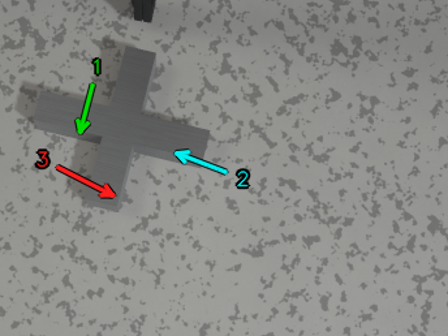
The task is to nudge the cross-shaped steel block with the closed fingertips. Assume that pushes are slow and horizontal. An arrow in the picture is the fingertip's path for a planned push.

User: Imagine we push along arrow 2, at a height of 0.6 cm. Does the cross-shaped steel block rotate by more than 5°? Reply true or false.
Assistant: false

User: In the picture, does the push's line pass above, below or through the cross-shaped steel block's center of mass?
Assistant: Through it

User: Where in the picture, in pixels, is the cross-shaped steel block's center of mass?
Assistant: [122, 130]

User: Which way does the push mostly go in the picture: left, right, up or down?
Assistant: left

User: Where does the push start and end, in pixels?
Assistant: From [225, 171] to [176, 153]
